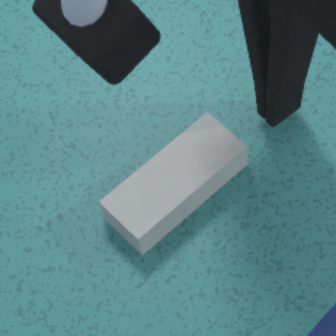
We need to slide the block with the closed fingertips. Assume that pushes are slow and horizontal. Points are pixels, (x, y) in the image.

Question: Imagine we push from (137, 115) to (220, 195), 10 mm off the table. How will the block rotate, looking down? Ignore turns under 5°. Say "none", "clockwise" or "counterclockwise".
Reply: clockwise
